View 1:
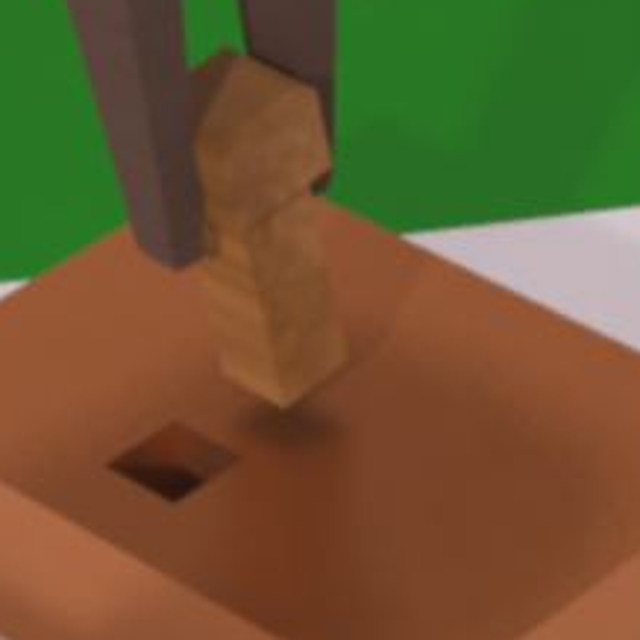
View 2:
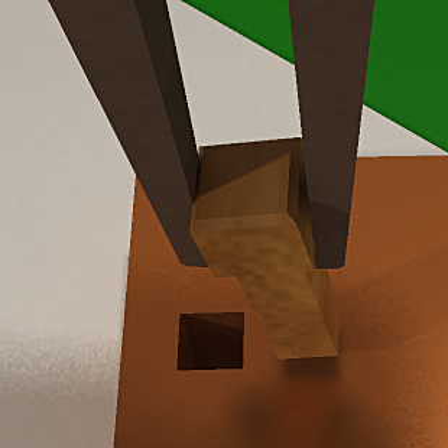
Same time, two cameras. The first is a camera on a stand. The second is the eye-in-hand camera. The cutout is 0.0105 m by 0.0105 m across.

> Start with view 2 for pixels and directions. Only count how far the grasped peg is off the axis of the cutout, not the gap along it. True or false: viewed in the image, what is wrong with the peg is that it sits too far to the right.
True
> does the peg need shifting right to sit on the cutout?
no
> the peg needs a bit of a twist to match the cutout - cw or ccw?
ccw
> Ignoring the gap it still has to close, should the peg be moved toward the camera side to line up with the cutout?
No
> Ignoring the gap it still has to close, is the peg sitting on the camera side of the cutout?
Yes
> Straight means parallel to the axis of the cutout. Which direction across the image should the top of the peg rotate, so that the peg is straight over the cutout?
Right
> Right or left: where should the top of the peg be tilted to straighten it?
right
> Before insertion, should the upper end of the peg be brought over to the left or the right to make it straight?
right
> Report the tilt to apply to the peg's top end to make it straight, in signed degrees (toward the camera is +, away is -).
+2.4°
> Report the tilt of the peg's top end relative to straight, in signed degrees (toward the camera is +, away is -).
-2.4°
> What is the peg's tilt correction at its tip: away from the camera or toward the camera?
The tip needs 2.4° away from the camera.
